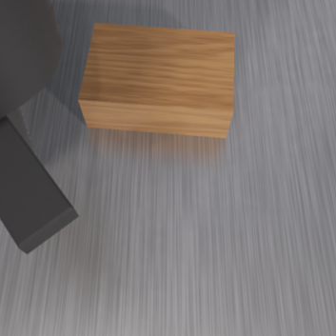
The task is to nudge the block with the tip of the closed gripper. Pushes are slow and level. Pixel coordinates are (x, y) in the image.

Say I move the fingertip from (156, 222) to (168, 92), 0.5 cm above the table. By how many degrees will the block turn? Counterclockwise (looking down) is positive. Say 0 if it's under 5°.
17
